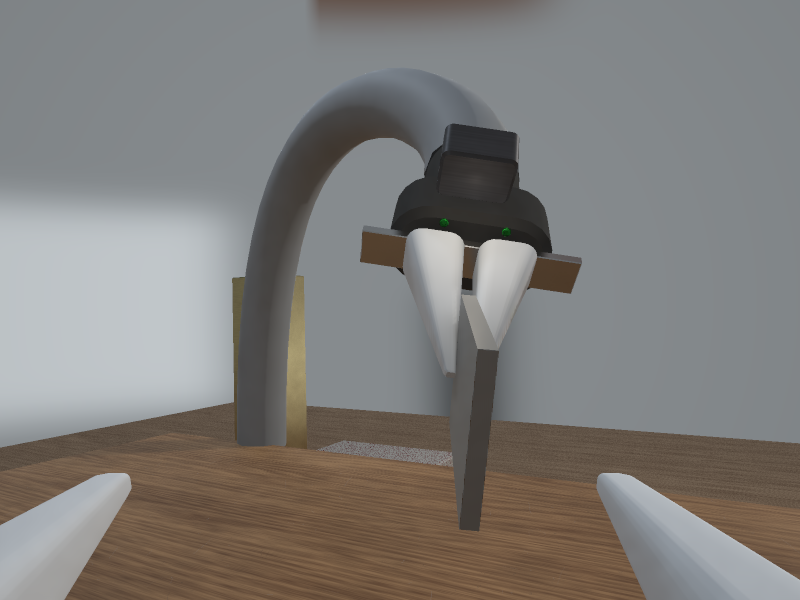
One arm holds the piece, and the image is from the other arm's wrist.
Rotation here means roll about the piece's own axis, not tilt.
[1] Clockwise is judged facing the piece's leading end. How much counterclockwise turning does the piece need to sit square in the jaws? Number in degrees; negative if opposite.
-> -4

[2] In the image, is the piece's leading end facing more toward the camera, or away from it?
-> toward

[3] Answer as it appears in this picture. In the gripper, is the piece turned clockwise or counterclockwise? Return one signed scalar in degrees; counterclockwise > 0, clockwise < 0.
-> 4
